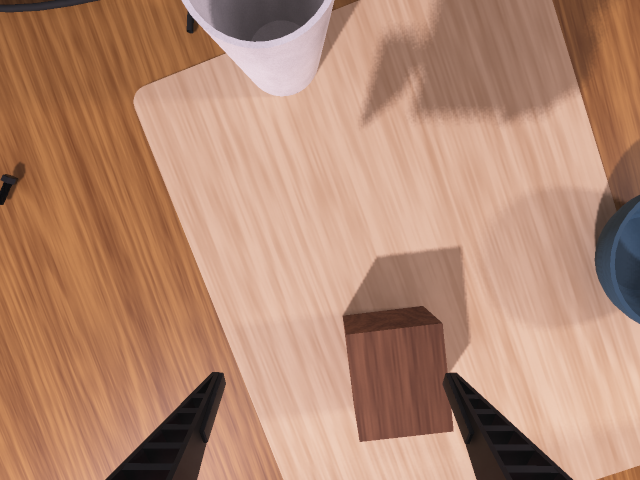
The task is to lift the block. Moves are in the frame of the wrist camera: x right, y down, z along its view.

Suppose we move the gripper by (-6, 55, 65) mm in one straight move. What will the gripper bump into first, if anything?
Nothing

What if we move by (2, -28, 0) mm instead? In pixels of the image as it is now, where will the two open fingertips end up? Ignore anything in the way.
(229, 311) and (447, 310)

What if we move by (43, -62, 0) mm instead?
(327, 227) and (547, 226)

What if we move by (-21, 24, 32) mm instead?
(203, 396) and (377, 396)

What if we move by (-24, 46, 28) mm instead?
(195, 442) and (372, 443)
